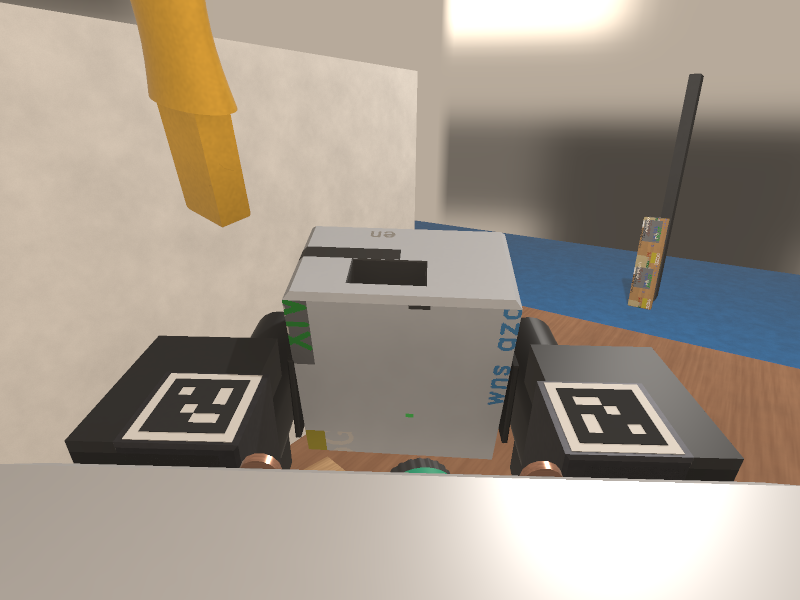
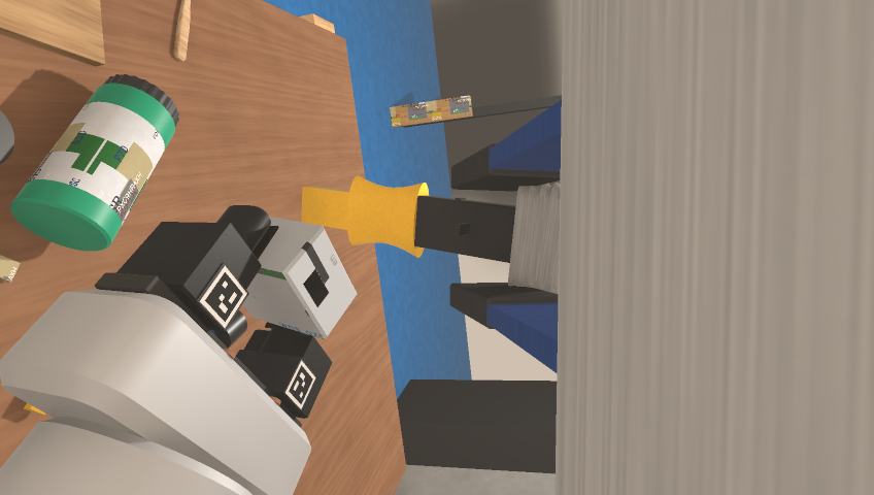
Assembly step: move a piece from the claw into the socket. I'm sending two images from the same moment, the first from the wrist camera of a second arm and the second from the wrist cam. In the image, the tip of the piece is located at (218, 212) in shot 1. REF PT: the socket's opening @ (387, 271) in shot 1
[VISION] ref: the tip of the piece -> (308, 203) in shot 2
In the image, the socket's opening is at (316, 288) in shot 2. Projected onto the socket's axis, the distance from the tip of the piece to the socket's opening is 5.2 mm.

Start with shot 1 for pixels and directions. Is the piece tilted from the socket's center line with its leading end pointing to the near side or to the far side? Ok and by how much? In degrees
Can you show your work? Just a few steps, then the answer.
If it were straight, the piece would be seen about 65° from end-on
It's seen about 65° from end-on
Its tail end leans 65 - 65 = 0°
Final answer: 0°
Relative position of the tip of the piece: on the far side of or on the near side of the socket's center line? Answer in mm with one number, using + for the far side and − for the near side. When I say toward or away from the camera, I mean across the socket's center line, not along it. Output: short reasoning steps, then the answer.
Shot 1: leading end at (218, 212), socket at (387, 271)
Shot 2: leading end at (308, 203), socket at (316, 288)
Let g be the gap along the axis, d the offset away from shot 1's camera, and s the offset to the right in shot 1
s ≈ -30.5 mm
In shot 1 it looks 12.4 mm out along the axis: 0.83 g + 0.54 d + 0.11 s = 12.4
In shot 2 it looks -28.8 mm across the axis (down is positive): -0.96 d + 0.27 s = -28.8
Solving: g = 5.0 mm, d = 21.4 mm
Final answer: 21.4
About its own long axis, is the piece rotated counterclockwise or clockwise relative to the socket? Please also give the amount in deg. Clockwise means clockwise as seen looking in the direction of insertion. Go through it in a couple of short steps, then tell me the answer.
Across its leading end, its midline runs from (205, 217) to (232, 207)
Matched to the socket, that would run from (213, 219) to (224, 205)
So it's rolled about 37° clockwise
Final answer: 37° clockwise
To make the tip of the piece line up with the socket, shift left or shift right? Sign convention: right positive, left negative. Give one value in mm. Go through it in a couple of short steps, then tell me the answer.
Leading end at (218, 212), socket at (387, 271)
Gap along the axis ≈ 5.2 mm
Pushed straight in, it lands at (224, 234)
Its miss has a component of 156.2 px left
Scale that way ≈ 5.11 px/mm
Offset = 156.2 / 5.11 = 30.6 mm
Final answer: 30.6
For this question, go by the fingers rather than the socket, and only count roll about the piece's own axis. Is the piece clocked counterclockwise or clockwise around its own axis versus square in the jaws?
counterclockwise
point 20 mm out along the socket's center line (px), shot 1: (386, 168)
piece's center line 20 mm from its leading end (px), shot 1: (193, 110)
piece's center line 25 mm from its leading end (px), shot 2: (363, 212)
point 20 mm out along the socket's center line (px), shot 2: (356, 298)
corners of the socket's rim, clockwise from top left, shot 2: (315, 269), (328, 292), (317, 307), (303, 284)
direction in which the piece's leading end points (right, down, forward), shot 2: [-0.88, -0.15, 0.45]
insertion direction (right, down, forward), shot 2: [-0.88, -0.15, 0.45]
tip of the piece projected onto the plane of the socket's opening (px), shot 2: (297, 202)
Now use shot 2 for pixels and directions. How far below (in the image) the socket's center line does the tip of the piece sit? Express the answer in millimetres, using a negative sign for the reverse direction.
-31.0
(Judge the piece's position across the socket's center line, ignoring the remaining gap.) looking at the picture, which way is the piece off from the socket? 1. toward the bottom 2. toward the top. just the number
2
